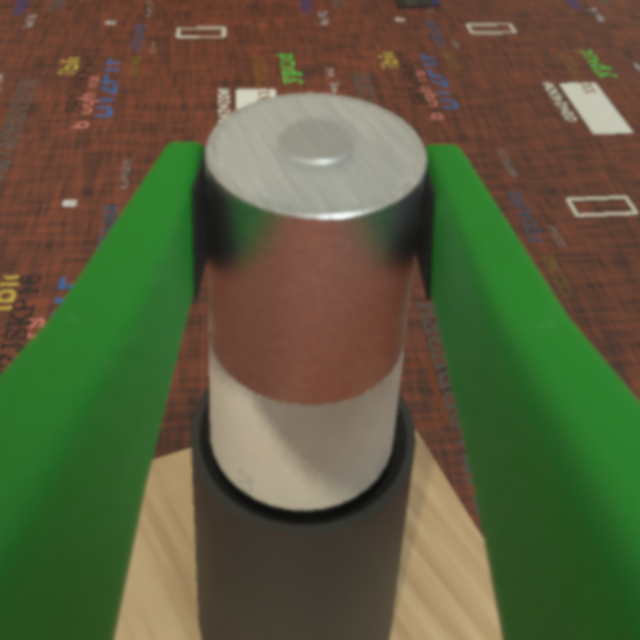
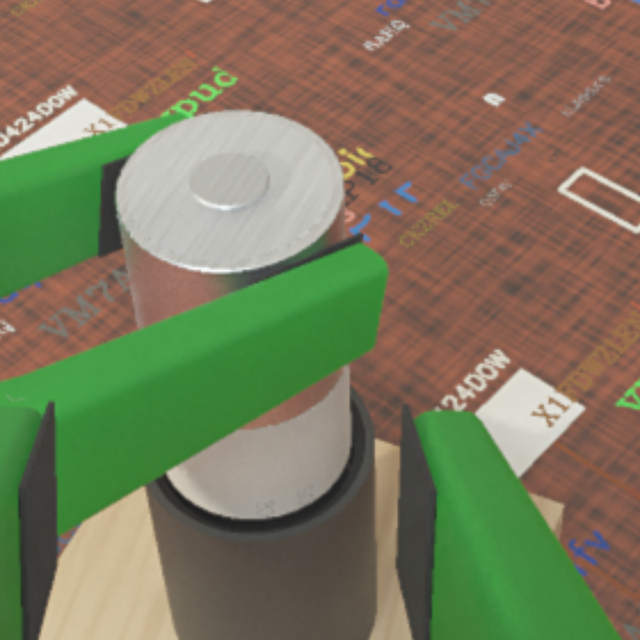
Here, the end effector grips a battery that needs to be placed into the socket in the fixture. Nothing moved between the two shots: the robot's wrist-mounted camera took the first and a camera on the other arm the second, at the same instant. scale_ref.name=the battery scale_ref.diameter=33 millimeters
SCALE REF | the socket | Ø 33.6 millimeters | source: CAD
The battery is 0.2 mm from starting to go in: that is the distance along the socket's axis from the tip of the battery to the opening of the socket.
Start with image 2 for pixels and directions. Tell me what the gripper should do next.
It's lined up and straight, so guide it straight in.

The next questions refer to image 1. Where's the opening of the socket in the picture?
[303, 428]

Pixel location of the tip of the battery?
[302, 427]

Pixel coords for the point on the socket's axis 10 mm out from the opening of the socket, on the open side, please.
[305, 389]

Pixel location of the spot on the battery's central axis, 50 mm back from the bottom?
[313, 205]

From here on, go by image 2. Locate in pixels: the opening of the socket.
[256, 441]

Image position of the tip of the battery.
[255, 439]

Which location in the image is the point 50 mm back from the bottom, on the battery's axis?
[234, 238]

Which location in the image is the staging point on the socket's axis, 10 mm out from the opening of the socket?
[252, 405]

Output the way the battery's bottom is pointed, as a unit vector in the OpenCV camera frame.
[0.07, 0.68, 0.73]

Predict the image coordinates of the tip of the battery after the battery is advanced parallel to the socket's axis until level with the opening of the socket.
[255, 440]

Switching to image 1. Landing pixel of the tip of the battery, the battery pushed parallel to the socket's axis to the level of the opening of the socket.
[301, 428]
